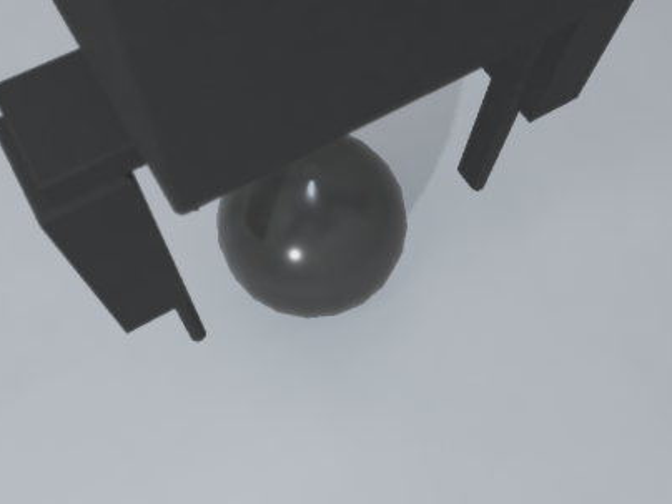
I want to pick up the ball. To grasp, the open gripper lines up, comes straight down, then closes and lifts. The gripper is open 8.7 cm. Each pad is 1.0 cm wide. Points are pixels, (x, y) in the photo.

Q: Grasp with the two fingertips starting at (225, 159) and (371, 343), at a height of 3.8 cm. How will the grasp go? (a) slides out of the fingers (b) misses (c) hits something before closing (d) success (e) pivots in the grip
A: d
